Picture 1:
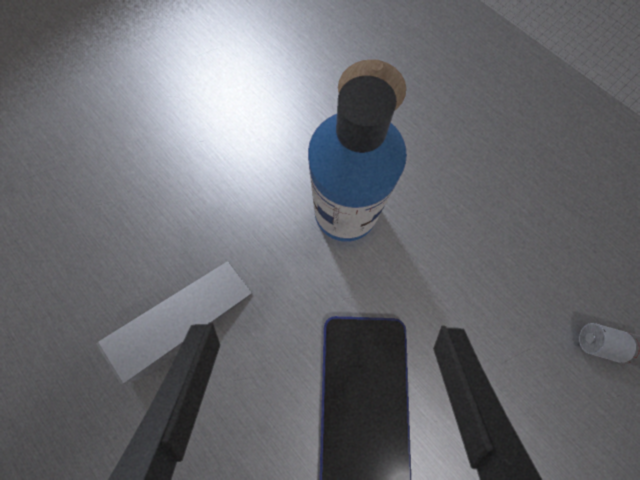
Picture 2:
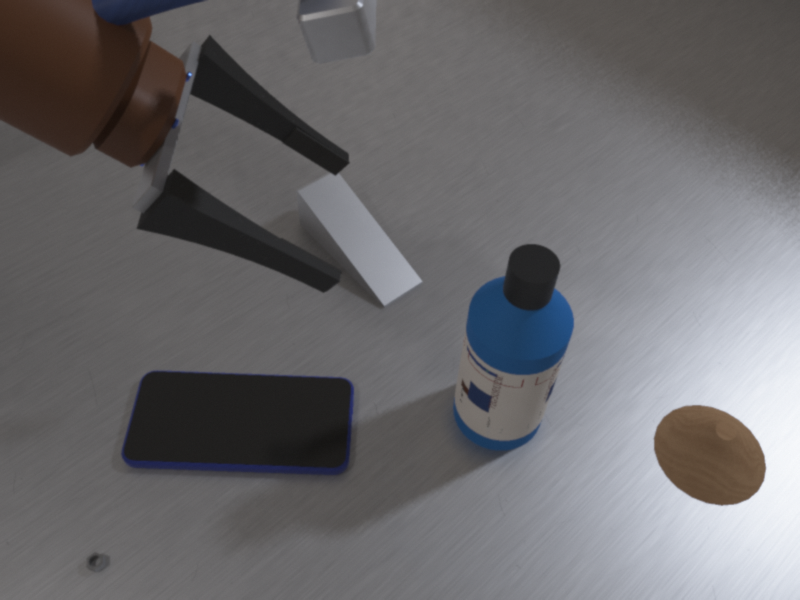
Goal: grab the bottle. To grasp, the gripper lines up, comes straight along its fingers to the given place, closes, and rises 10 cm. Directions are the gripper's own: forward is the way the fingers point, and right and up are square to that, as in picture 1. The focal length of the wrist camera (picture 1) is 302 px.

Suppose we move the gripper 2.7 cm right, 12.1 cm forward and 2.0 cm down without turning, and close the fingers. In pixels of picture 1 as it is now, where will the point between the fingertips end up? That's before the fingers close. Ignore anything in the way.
[363, 210]

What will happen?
It slips out as the fingers close.

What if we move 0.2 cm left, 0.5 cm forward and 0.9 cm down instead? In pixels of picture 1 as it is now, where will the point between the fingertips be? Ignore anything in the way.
[320, 338]

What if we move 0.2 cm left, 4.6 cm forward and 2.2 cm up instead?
[321, 215]

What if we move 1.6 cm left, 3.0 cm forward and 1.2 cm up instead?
[288, 254]

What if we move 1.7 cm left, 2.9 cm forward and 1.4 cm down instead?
[289, 300]

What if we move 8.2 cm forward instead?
[327, 215]

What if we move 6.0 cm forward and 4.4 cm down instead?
[326, 296]

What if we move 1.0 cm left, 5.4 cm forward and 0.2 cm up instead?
[307, 241]

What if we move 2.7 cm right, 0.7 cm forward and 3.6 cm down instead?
[385, 374]
